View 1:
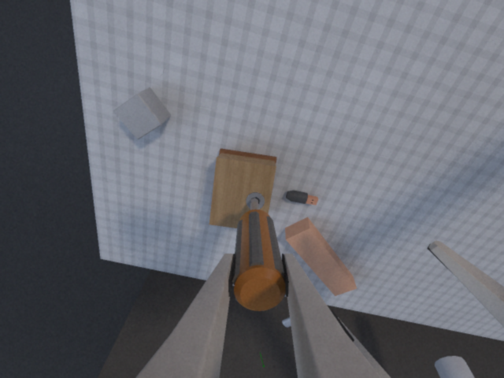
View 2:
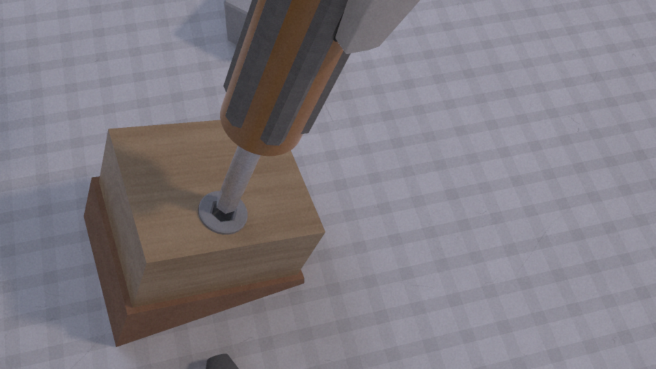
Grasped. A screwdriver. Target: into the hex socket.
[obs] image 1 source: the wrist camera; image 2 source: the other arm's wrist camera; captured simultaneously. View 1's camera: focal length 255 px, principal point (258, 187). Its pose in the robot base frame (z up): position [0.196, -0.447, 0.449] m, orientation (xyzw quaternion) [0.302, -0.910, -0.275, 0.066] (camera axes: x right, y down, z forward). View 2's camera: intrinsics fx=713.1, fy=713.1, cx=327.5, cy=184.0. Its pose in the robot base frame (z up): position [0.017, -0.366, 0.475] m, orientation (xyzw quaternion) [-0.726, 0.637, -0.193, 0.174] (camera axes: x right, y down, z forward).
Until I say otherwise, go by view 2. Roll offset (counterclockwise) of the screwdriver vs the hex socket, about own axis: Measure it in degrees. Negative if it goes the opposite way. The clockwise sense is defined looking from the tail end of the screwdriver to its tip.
9
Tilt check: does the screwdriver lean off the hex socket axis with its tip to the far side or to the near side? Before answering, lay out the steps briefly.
If it were straight, the screwdriver would be seen about 36° from end-on
It's seen about 33° from end-on
Its tail end leans 36 - 33 = 3° to the near side, so its tip points to the far side
=> Far side
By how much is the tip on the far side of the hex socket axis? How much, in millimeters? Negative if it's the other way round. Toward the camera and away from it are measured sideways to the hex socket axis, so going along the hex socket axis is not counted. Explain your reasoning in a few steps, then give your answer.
View 2: tip at (226, 204), hex socket at (223, 210)
View 1: tip at (254, 201), hex socket at (255, 201)
Let g be the gap along the axis, d the offset away from view 2's camera, and s the offset to the right in view 2
s ≈ -0.1 mm
In view 2 it looks 2.1 mm out along the axis: 0.58 g + 0.81 d = 2.1
In view 1 it looks 0.1 mm out along the axis: 0.31 g - 0.65 d - 0.69 s = 0.1
Solving: g = 2.2 mm, d = 1.0 mm
=> 1.0
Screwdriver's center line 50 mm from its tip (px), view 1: (255, 226)
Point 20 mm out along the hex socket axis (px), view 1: (255, 209)
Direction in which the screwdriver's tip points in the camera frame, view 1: [-0.04, -0.30, 0.95]
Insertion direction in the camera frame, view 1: [0.00, -0.26, 0.97]
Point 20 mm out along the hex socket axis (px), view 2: (238, 176)
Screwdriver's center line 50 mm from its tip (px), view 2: (264, 115)
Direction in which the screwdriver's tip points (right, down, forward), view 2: [-0.33, 0.52, 0.79]
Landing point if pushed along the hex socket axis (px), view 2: (224, 208)
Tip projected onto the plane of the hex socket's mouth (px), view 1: (254, 200)
